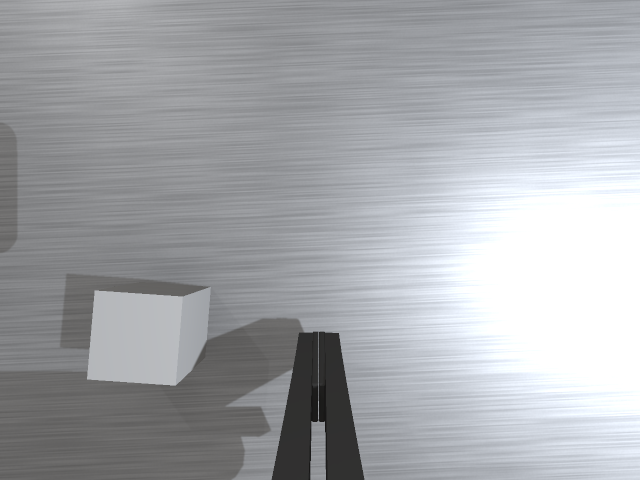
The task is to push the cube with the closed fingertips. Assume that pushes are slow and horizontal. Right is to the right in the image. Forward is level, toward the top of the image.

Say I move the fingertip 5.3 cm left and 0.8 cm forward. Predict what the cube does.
It slides along with almost no turn.

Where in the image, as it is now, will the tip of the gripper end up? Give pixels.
(177, 327)

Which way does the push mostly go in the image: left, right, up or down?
left

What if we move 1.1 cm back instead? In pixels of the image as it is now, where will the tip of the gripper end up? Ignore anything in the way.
(318, 378)

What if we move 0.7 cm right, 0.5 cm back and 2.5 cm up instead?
(343, 390)
